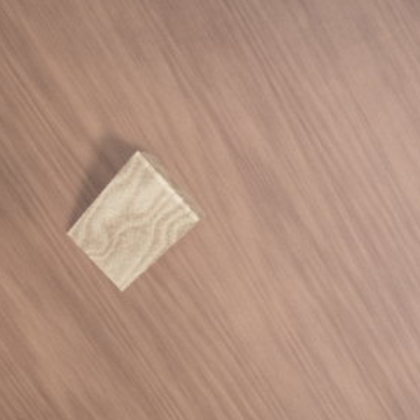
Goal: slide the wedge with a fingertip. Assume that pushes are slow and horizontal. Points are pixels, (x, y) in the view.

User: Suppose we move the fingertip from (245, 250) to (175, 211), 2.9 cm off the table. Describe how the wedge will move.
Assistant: It slides, and turns counterclockwise by about 20° (seen from above).
